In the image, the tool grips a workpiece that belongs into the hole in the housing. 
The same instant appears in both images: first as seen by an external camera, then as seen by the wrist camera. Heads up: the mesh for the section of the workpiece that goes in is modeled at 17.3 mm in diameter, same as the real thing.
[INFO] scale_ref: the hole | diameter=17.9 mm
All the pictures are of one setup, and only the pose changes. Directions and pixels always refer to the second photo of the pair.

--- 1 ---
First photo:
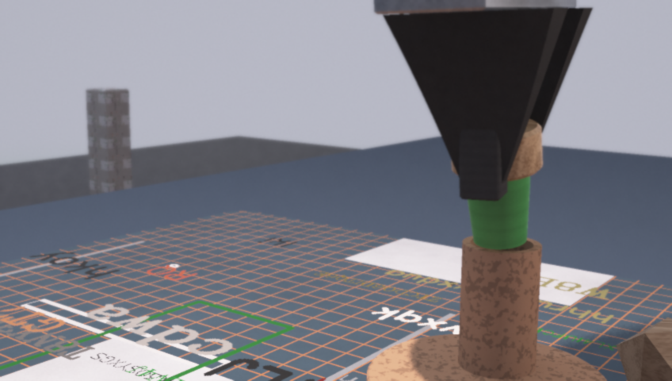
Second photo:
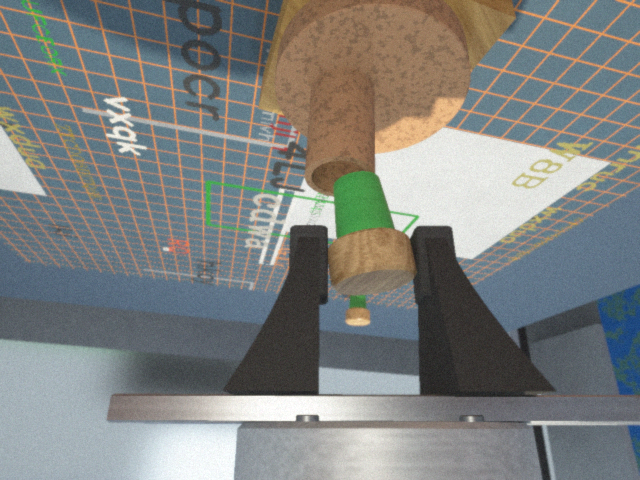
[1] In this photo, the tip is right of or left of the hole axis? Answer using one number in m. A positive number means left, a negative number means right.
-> -0.005
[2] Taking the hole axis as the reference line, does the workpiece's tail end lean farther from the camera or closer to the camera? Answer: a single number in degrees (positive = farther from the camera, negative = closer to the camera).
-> +3

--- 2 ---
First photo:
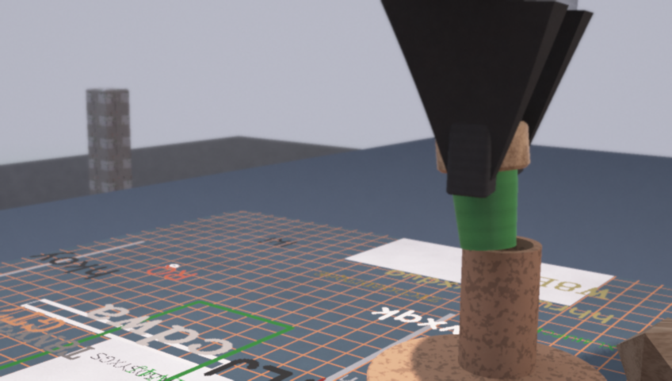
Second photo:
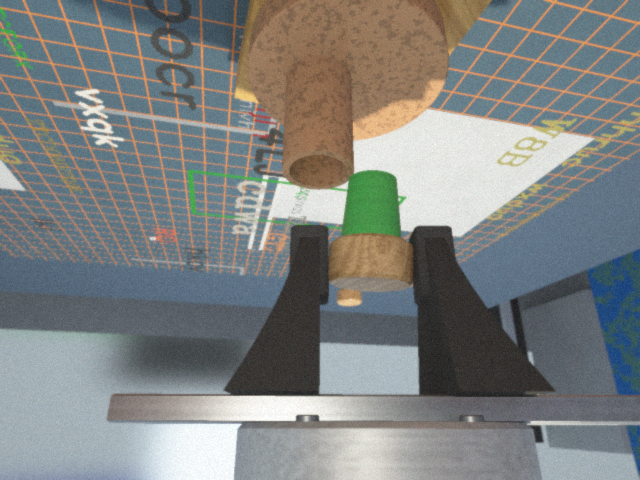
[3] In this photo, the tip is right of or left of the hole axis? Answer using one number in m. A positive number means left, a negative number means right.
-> -0.017
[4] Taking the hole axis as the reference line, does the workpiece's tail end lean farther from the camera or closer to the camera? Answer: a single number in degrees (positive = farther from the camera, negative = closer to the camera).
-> +6
